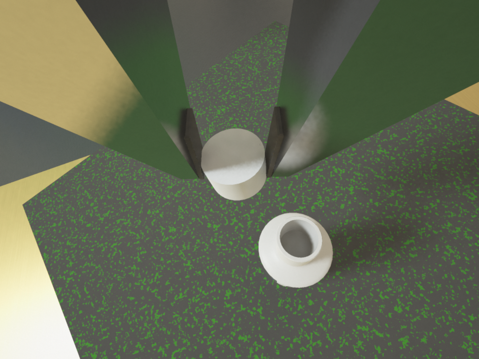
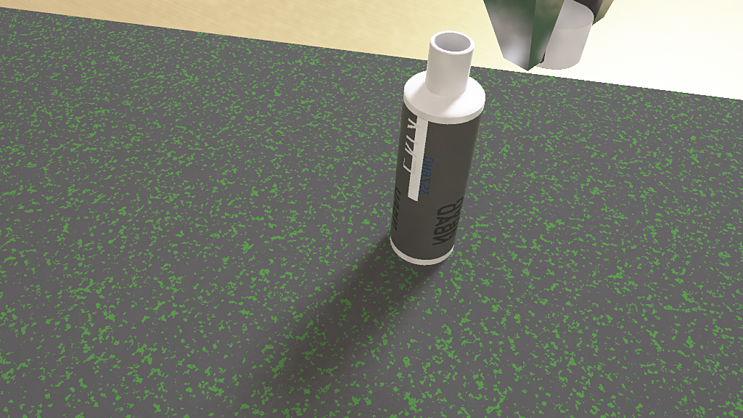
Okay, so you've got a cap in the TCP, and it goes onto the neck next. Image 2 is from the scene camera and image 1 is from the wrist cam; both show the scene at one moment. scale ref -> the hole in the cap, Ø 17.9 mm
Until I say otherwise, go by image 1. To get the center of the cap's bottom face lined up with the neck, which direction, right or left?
Right
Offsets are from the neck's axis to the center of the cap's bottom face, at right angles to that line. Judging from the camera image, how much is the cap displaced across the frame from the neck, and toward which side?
19.3 mm toward the left
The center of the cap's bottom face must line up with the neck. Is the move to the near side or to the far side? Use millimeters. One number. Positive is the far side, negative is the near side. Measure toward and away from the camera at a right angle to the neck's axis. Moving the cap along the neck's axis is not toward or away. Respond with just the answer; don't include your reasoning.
-27.5
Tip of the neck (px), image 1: (298, 237)
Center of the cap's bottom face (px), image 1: (238, 174)
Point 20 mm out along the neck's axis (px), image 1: (305, 223)
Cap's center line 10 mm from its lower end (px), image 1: (234, 162)
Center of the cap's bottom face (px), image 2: (547, 52)
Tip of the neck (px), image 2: (452, 41)
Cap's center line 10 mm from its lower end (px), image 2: (555, 26)
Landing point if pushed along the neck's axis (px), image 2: (546, 55)
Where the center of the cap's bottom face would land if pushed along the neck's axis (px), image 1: (239, 175)
